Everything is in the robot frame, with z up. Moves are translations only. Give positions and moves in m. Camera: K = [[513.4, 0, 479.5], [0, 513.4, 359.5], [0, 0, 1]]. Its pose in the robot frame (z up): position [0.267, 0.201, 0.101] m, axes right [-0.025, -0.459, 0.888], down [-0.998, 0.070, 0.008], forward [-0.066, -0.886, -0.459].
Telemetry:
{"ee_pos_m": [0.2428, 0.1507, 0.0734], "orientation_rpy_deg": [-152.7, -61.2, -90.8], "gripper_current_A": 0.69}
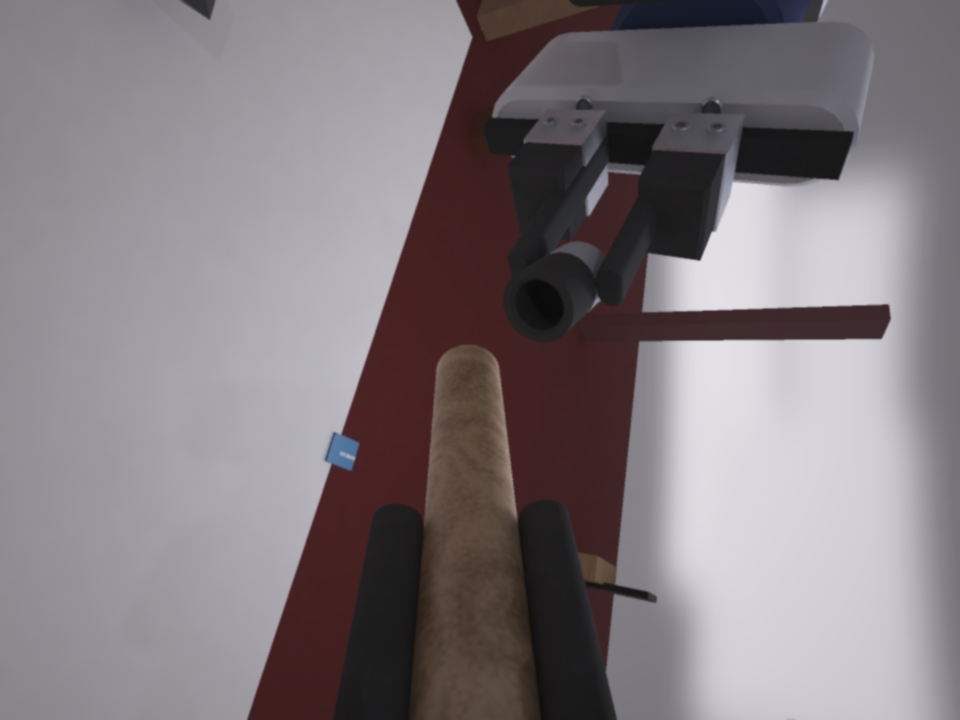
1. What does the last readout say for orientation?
[-152.7, -61.2, -90.8]
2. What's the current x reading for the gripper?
0.2428
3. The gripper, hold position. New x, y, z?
[0.2428, 0.1507, 0.0734]
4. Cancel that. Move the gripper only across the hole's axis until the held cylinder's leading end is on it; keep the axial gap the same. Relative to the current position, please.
[0.0022, 0.0008, 0.0005]
